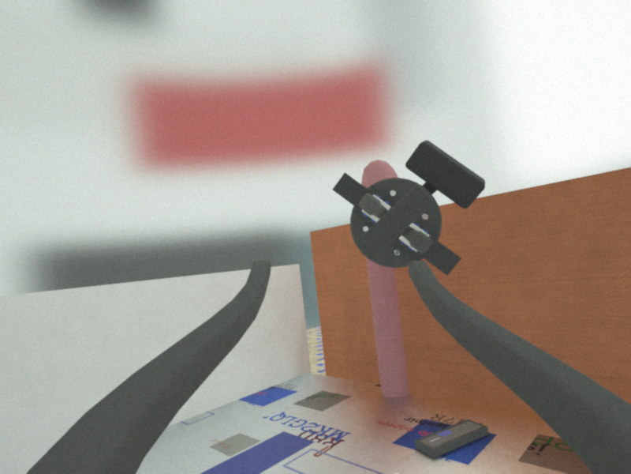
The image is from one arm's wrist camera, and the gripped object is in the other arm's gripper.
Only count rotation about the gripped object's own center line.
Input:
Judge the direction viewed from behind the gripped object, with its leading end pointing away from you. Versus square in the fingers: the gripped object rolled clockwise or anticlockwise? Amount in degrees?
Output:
9.9° anticlockwise
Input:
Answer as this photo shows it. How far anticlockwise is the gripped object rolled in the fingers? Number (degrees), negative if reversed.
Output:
-9.9
